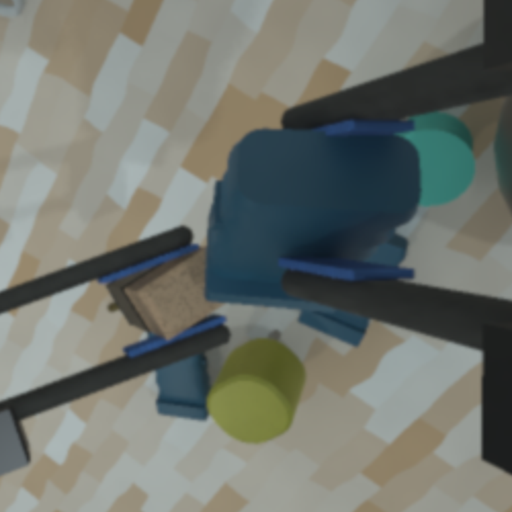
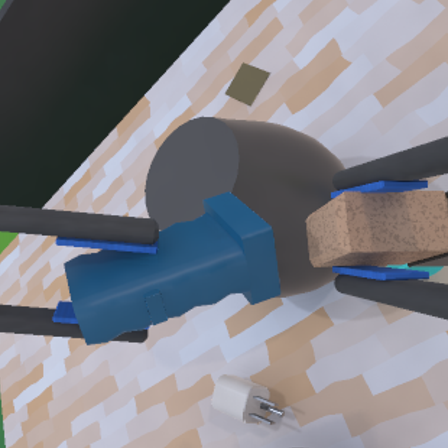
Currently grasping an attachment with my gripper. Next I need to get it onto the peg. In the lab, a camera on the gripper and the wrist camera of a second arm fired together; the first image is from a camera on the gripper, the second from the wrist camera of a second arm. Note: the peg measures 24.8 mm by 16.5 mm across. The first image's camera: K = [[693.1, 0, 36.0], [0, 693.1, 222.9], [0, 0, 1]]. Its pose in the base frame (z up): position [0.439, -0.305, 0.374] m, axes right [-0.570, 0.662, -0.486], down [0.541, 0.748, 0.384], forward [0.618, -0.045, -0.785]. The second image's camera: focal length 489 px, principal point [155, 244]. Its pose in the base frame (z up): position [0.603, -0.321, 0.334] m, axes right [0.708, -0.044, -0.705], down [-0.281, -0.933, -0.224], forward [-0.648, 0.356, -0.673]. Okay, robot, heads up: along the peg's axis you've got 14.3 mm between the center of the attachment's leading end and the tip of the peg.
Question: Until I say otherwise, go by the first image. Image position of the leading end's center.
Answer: [270, 261]
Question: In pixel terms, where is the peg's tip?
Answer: [190, 293]
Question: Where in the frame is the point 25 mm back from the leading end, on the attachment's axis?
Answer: [288, 231]
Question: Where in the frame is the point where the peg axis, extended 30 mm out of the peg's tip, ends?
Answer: [219, 296]
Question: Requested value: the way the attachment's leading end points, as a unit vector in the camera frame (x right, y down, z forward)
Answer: [0.14, 0.33, 0.93]
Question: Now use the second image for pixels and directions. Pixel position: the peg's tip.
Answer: [321, 232]
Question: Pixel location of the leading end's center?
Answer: [253, 240]
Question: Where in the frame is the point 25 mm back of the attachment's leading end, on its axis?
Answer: [182, 265]
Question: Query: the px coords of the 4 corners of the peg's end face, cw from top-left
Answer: [305, 220], [334, 201], [339, 246], [309, 259]
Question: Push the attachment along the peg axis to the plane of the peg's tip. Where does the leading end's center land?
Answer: [296, 239]
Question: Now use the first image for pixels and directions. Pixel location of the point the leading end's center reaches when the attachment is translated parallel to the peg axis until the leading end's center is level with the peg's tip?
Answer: [252, 262]
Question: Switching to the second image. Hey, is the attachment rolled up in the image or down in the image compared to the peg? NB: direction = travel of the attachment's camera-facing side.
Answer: down
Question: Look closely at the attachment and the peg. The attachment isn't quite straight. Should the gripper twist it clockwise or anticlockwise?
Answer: anticlockwise
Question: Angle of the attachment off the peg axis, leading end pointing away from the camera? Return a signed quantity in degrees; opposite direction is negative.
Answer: +3
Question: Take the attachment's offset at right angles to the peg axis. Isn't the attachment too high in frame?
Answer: No
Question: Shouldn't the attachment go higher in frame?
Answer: Yes
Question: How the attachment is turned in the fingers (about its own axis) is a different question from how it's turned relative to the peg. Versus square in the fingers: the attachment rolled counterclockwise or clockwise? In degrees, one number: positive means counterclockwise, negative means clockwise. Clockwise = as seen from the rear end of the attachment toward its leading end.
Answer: -5
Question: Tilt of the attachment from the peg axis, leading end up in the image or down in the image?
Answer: up
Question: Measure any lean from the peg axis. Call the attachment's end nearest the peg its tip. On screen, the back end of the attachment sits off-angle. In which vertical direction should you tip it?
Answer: Up
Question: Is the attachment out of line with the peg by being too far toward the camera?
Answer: No
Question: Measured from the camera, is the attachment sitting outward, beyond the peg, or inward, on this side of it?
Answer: Outward
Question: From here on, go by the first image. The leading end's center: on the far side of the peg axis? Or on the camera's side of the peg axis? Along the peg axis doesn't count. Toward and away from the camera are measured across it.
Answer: far side
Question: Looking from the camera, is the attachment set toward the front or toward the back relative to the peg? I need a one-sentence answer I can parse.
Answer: It is set toward the back.
